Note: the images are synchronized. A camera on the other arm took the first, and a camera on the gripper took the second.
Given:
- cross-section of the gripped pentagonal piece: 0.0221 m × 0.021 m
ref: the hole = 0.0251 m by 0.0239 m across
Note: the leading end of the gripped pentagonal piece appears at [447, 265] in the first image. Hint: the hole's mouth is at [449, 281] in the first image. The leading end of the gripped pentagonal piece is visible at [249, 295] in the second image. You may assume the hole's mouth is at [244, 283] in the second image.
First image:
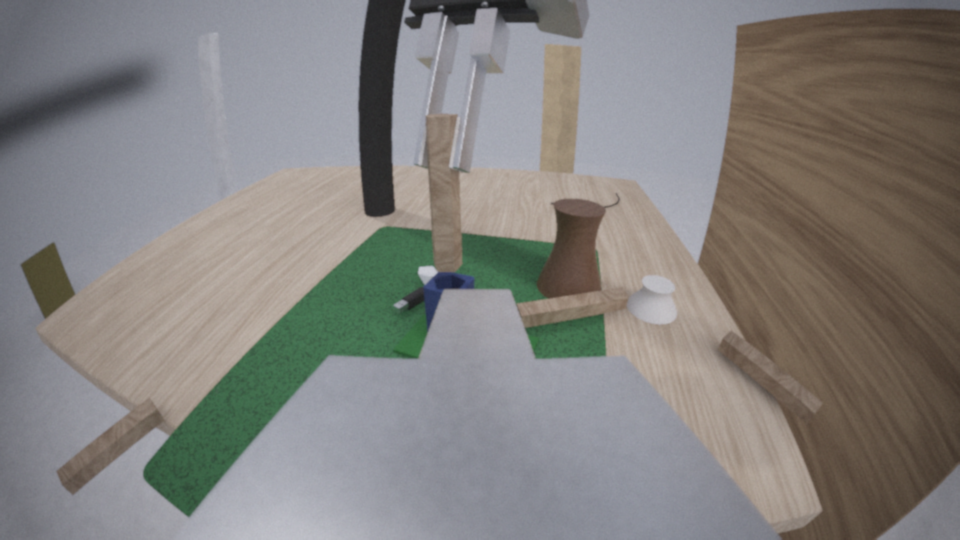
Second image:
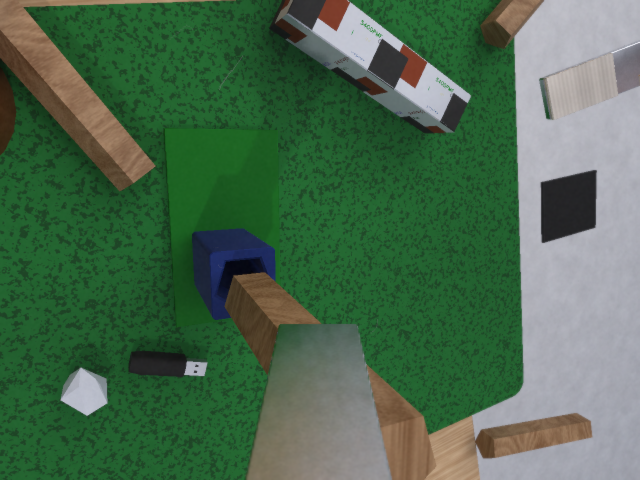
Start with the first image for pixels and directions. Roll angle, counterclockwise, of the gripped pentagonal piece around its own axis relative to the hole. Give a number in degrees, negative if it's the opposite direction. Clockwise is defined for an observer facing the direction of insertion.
0
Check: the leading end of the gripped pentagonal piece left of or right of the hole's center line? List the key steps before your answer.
Tip at [447, 265], hole at [449, 281]
Gap along the axis ≈ 13.4 mm
Pushed straight in, it lands at [448, 280]
Its miss has a component of 1.1 px left
Scale that way ≈ 1.28 px/mm
Offset = 1.1 / 1.28 = 0.9 mm
Final answer: Left
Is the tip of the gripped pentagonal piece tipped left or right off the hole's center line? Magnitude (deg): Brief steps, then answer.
Tip at [447, 265]
50 mm back along its center line: [444, 203]
If it were straight, that would be at [445, 203]
The difference has a component of 0.9 px left
At about 1.41 px/mm, that's 0.9 / 1.41 = 0.6 mm
Its tail end leans asin(0.6 / 50) = 1° that way, so its tip points right
Final answer: Right, 1°
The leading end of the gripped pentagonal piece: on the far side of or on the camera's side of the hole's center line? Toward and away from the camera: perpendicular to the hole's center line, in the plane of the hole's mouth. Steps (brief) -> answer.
The first image: tip at [447, 265], hole at [449, 281]
The second image: tip at [249, 295], hole at [244, 283]
Let g be the gap along the axis, d the offset away from the first image's camera, and s the offset to the right in the first image
s ≈ -0.9 mm
In the first image it looks 12.2 mm out along the axis: 0.86 g + 0.52 d = 12.2
In the second image it looks -1.6 mm across the axis (right is positive): -0.98 d + 0.19 s = -1.6
Solving: g = 13.3 mm, d = 1.5 mm
Final answer: Far side
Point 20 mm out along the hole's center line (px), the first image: [448, 259]
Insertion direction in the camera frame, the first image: [0.00, 0.87, 0.50]
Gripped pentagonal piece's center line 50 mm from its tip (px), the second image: [289, 341]
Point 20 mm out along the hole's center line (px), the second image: [256, 296]
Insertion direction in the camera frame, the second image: [-0.39, -0.17, 0.90]
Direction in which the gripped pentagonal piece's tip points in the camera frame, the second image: [-0.39, -0.19, 0.90]
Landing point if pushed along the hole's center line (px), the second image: [242, 286]
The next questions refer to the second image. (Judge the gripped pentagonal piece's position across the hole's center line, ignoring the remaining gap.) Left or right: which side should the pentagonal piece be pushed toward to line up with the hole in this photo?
right
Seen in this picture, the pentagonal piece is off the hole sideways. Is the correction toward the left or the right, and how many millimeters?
Toward the right, 0.9 mm
